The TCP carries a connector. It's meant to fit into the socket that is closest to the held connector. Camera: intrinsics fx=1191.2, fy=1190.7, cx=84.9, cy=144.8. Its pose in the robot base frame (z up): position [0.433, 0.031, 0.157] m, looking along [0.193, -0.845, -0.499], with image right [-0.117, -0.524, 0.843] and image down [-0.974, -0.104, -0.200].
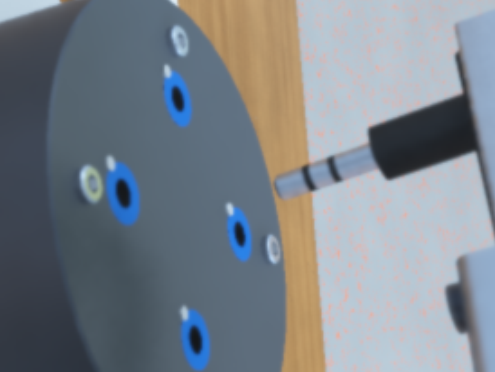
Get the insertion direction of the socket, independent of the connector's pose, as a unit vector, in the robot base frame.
[0.00, 0.00, -1.00]
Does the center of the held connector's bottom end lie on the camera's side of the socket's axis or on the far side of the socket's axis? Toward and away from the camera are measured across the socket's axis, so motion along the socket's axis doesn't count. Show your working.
Tip at (277, 189), socket at (123, 193)
Gap along the axis ≈ 21.3 mm
Pushed straight in, it lands at (136, 216)
Its miss has a component of 8.9 px away from the camera
Scale that way ≈ 3.44 px/mm
Offset = 8.9 / 3.44 = 2.6 mm
Answer: Far side
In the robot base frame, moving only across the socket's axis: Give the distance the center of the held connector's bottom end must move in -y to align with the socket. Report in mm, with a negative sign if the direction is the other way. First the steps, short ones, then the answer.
Move down in the image ≈ -3.5 mm, along [-0.99, -0.16, 0.00]
Move away from the camera ≈ -2.6 mm, along [0.16, -0.99, 0.00]
y: -3.5 × -0.16 + -2.6 × -0.99 = 3.1 mm
Answer: -3.1
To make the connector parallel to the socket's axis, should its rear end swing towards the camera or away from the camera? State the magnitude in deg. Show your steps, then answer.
If it were straight, the connector would be seen about 69° from end-on
It's seen about 73° from end-on
Its rear end leans 73 - 69 = 4° away from the camera, so its tip points towards the camera
Answer: Towards, 4 degrees
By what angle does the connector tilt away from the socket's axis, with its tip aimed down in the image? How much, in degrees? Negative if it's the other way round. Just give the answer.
8
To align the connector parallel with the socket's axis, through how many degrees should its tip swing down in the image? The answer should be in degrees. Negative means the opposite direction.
-8
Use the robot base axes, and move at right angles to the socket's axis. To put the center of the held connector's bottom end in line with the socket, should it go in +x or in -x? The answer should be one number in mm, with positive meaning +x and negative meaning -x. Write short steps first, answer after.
Move down in the image ≈ -3.5 mm, along [-0.99, -0.16, 0.00]
Move away from the camera ≈ -2.6 mm, along [0.16, -0.99, 0.00]
x: -3.5 × -0.99 + -2.6 × 0.16 = 3.0 mm
Answer: 3.0
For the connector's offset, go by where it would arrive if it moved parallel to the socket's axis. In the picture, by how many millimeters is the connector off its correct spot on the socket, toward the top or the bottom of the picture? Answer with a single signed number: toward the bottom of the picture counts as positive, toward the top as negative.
+3.5 mm
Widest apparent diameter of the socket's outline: 31 px
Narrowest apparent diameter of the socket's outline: 15 px
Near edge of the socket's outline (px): (115, 195)
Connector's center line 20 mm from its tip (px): (425, 137)
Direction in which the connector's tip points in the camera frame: [-0.84, 0.33, 0.43]
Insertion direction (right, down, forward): [-0.84, 0.20, 0.50]
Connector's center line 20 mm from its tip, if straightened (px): (429, 159)
